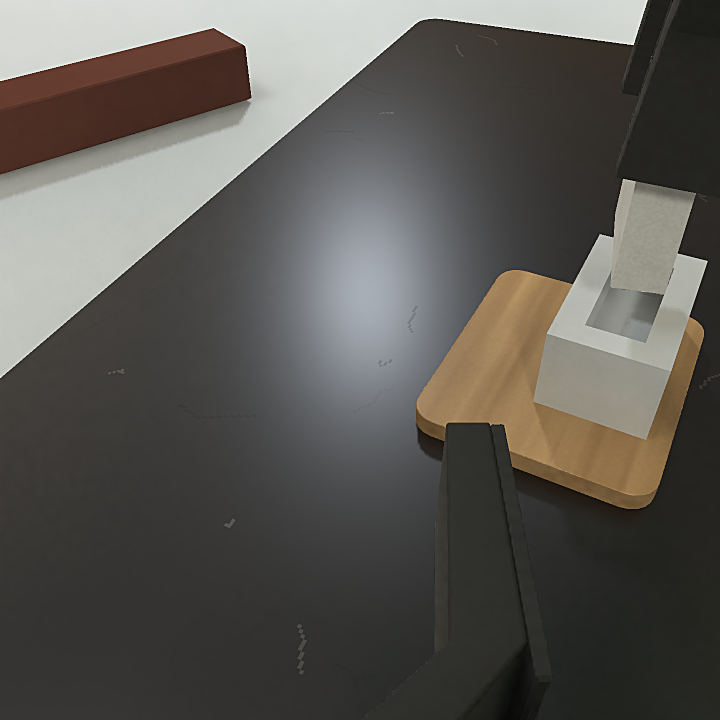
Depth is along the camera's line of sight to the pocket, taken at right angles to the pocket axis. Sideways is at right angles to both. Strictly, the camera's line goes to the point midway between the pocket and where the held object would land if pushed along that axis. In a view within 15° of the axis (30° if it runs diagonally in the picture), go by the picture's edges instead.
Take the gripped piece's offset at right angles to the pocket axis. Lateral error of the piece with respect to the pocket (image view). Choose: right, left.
Left
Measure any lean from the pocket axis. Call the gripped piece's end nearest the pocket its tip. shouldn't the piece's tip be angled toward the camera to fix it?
yes
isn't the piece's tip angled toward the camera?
no
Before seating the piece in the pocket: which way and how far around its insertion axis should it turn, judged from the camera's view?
clockwise 12.4°
